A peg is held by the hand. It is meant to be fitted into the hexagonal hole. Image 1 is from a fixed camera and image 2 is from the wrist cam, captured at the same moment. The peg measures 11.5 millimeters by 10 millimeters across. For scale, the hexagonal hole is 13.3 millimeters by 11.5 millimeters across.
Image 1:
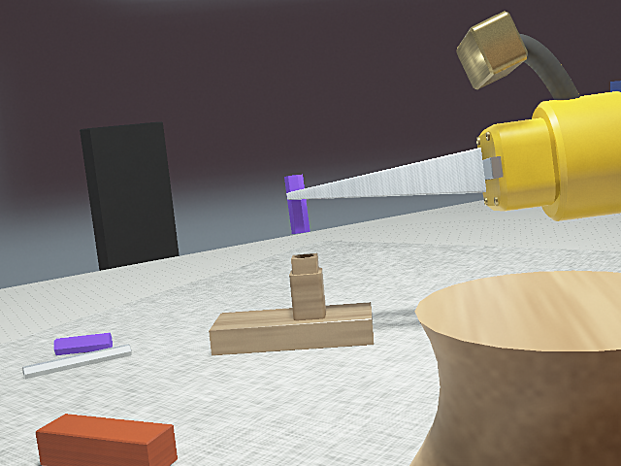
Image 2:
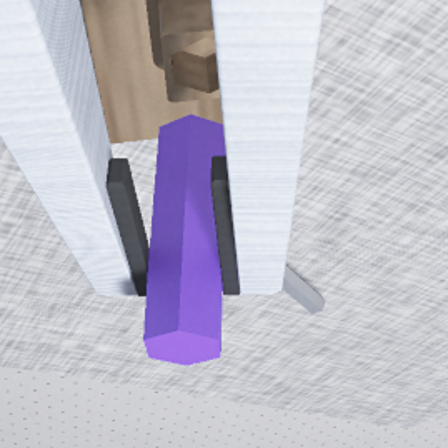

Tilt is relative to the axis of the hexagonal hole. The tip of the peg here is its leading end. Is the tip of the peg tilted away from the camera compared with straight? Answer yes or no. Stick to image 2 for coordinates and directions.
no
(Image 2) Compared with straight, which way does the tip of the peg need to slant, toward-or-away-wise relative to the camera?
Away from the camera
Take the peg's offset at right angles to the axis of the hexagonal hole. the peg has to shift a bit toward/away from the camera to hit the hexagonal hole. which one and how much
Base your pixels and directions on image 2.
toward, 1.0 mm
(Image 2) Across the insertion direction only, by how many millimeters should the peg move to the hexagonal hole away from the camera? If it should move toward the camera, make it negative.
-1.0 mm
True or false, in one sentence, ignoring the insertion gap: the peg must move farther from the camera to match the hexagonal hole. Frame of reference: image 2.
False, it must not move farther from the camera.
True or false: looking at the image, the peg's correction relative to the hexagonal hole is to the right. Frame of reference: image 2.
True
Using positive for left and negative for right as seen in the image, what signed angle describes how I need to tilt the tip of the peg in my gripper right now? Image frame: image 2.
7°
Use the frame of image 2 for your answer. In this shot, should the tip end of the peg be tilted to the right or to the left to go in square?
It should be tilted to the left.
